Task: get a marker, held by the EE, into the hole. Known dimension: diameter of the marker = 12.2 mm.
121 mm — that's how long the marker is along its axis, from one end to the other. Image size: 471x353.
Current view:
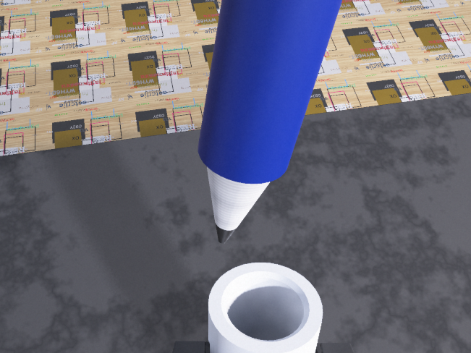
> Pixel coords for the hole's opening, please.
[265, 303]

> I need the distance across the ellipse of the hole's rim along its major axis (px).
79 px

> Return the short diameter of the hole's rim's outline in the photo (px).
62 px

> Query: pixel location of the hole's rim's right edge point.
[304, 306]

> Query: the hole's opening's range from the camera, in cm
8.3 cm

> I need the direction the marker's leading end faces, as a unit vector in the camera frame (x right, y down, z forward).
[-0.15, 0.74, 0.65]

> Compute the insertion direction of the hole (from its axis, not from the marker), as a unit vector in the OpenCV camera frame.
[0.00, 0.80, 0.60]

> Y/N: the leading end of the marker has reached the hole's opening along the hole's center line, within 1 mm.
No

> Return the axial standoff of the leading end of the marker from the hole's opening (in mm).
11.9 mm

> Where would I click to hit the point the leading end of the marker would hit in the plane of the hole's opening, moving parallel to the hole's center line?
[221, 291]

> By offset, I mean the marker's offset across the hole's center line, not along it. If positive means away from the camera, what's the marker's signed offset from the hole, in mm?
+2.0 mm

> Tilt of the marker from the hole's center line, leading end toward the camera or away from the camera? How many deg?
Away, 3.5 degrees

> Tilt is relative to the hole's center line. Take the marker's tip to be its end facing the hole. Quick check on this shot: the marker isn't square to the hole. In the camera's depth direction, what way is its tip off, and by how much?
Away from the camera, 3.5°

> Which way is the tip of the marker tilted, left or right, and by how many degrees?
Left, 8.9 degrees
